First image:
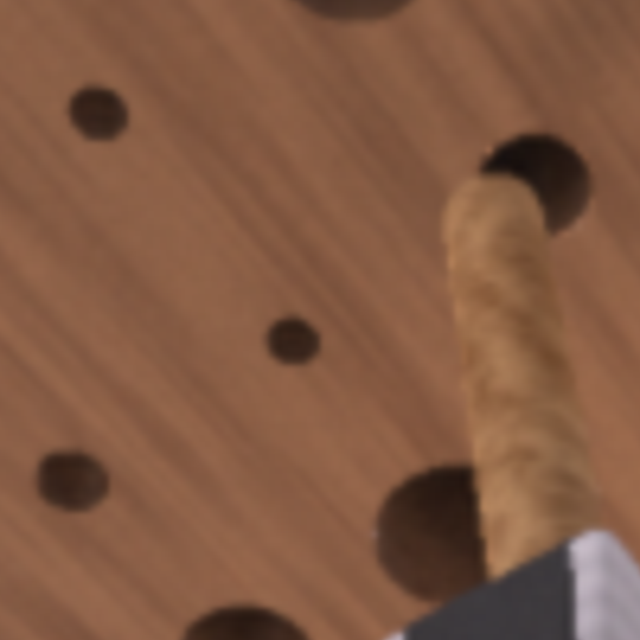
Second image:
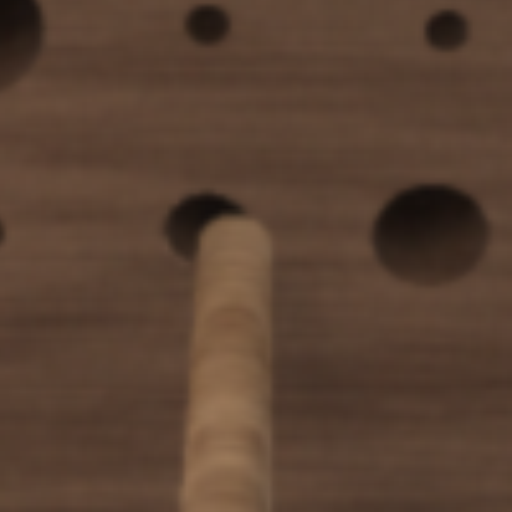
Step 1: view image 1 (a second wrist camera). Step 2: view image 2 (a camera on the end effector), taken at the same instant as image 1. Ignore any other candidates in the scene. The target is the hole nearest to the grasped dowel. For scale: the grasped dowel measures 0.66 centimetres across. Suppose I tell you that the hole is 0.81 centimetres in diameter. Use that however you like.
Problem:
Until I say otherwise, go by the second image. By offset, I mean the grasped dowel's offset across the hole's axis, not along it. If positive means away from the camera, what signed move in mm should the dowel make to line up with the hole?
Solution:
+1.9 mm

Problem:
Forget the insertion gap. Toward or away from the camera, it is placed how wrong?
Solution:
Too much toward the camera

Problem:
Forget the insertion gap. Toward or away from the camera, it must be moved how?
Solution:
Away from the camera

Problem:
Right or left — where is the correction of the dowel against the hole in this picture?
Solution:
Left

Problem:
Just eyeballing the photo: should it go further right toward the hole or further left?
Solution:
It should go further left.

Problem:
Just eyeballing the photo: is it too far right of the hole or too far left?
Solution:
It's too far right.

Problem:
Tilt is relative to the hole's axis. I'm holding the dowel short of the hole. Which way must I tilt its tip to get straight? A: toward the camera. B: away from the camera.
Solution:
B

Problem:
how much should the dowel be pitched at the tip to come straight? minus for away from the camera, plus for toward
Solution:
-3°

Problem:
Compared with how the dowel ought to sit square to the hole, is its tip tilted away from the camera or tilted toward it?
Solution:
Toward it
